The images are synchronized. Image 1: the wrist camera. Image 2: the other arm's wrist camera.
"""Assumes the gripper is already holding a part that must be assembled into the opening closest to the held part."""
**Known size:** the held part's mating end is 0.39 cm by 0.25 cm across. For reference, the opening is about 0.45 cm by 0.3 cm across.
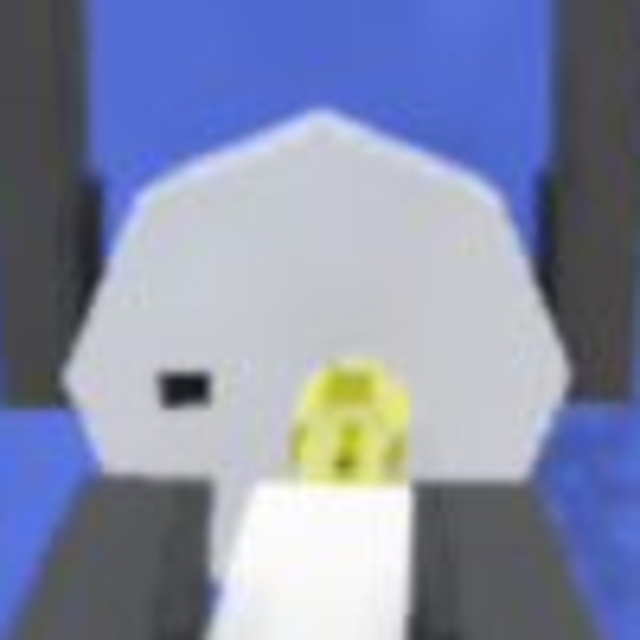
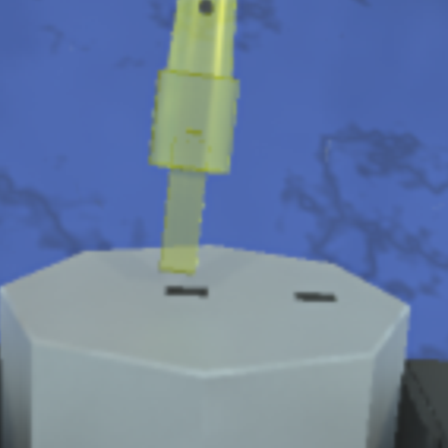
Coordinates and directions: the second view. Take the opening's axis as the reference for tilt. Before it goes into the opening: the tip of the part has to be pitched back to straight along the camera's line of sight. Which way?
Away from the lens
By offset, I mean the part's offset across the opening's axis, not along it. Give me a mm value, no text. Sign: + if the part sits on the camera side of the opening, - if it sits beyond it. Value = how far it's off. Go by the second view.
2.6
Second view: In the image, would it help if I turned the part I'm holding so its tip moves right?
Yes
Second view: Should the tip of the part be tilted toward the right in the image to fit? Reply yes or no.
yes
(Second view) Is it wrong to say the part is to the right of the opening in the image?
Yes
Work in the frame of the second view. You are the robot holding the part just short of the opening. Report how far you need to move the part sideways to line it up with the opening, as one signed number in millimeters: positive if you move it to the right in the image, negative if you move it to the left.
+1.1 mm
